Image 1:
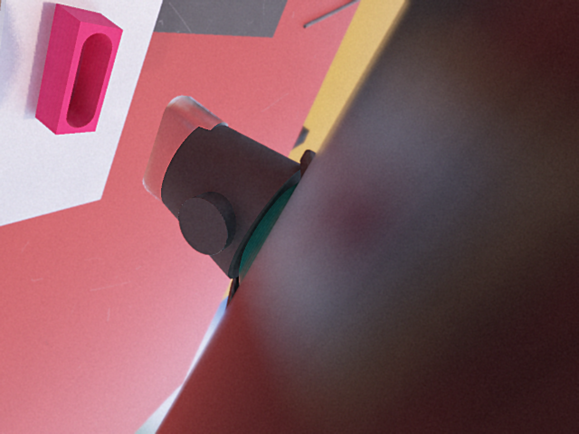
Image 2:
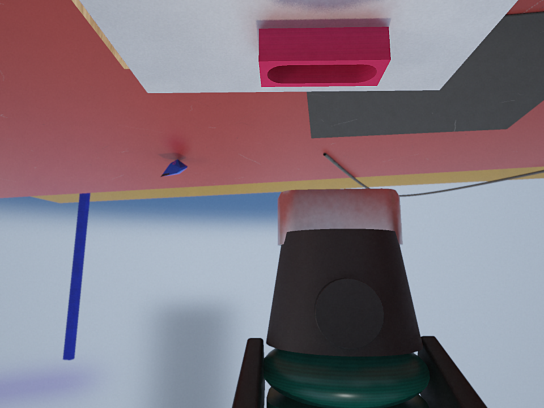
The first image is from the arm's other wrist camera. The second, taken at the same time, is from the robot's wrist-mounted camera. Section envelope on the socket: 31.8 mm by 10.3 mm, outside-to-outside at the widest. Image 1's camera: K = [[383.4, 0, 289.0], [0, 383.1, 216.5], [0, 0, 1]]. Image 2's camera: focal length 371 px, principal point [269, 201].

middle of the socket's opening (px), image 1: [89, 83]
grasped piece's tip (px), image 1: [165, 143]
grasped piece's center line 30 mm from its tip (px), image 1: [247, 209]
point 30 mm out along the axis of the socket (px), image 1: [158, 138]
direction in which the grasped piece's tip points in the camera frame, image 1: [-0.77, -0.60, 0.19]
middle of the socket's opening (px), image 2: [321, 74]
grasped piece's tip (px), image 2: [337, 192]
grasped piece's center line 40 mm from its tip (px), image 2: [342, 355]
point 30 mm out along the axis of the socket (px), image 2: [323, 173]
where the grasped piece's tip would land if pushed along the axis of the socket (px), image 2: [333, 65]
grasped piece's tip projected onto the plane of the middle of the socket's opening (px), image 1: [77, 74]
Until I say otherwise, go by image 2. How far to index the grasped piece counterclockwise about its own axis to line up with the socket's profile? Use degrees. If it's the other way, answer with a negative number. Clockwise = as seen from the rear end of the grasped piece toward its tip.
-3
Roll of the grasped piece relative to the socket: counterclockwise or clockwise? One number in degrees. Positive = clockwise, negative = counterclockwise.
-3
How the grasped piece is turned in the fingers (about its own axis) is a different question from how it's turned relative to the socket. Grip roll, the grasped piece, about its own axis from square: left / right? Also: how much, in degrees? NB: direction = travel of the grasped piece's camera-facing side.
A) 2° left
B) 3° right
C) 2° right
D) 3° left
D
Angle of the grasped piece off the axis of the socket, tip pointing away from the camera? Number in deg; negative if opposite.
0
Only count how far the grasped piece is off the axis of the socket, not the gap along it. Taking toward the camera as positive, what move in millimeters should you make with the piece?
-4 mm
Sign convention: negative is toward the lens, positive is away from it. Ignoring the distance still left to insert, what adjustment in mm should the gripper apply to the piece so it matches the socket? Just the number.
4
